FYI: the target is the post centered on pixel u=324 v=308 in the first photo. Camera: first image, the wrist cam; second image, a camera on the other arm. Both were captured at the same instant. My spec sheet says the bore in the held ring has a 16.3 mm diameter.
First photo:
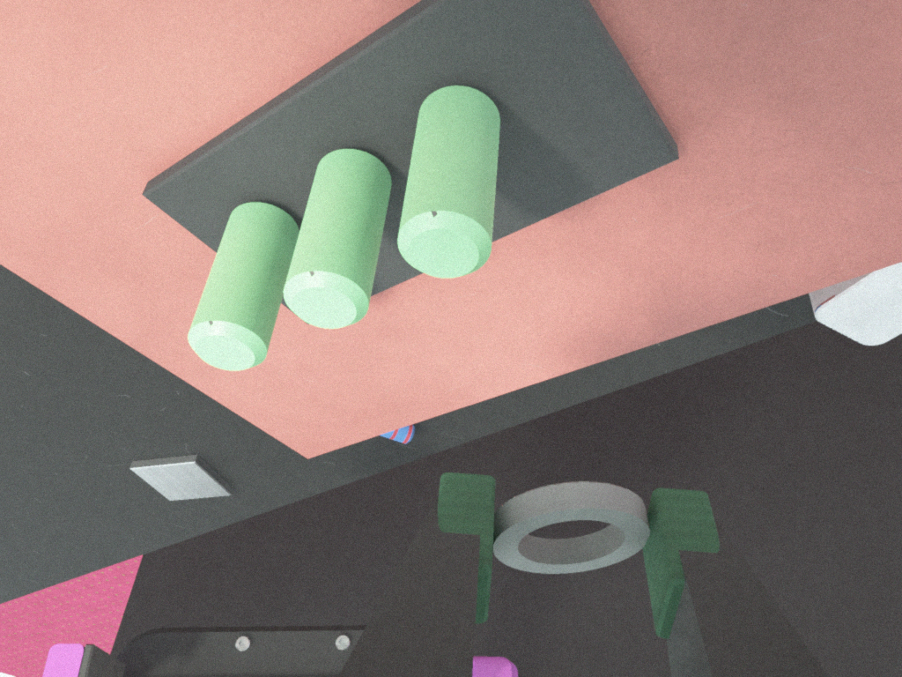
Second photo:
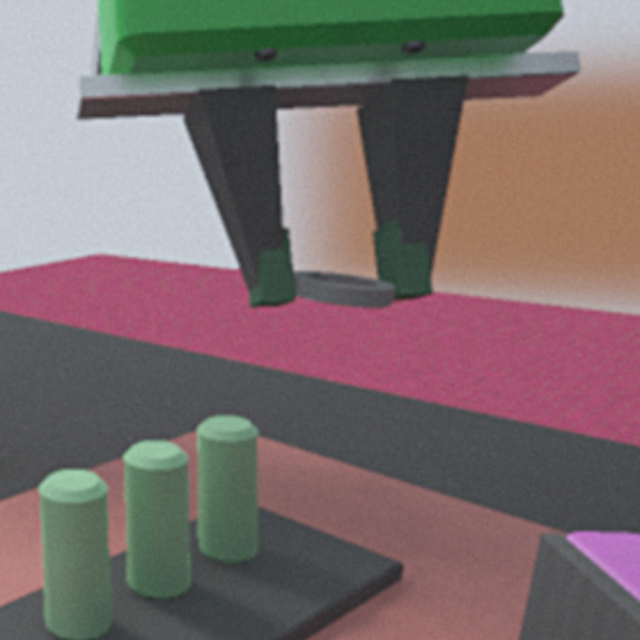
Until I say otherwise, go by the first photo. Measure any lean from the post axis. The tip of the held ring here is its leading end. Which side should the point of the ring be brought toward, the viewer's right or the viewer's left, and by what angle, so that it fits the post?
The viewer's right, 7°
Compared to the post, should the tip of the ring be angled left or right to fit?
Right.
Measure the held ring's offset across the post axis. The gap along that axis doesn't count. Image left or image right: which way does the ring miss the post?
Image right
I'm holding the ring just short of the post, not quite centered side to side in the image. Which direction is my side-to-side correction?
Leftward.
